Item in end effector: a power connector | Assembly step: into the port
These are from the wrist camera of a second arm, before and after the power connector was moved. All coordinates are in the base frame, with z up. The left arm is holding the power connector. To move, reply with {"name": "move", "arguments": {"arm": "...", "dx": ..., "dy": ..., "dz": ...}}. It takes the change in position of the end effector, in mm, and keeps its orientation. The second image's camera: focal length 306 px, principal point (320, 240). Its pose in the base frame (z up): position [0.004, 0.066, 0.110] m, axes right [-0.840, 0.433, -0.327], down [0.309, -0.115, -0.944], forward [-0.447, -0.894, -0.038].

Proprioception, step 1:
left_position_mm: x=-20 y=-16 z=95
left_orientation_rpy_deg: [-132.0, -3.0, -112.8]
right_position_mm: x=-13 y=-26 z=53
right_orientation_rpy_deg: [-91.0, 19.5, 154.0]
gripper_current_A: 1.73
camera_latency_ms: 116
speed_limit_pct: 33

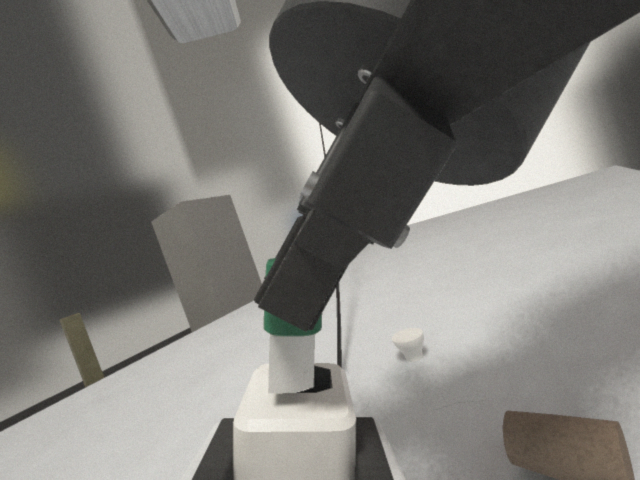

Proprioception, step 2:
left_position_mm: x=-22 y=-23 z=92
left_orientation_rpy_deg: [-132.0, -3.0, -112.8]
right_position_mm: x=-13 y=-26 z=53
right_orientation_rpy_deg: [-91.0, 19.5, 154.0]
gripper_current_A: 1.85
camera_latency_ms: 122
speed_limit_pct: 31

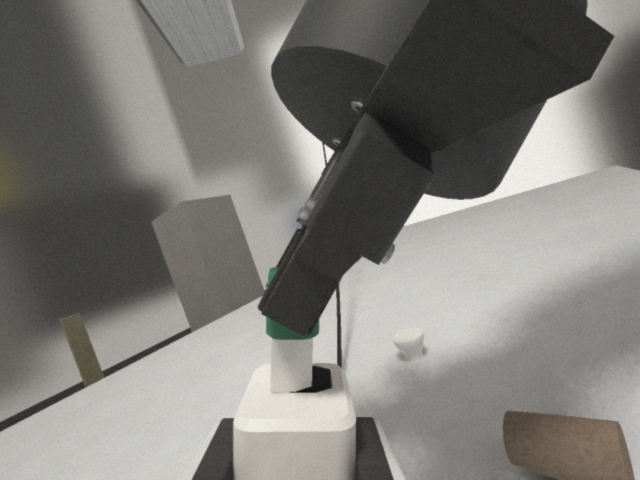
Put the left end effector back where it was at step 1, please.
{"name": "move", "arguments": {"arm": "left", "dx": 2, "dy": 7, "dz": 3}}

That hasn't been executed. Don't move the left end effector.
{"name": "move", "arguments": {"arm": "left", "dx": 0, "dy": 0, "dz": 0}}
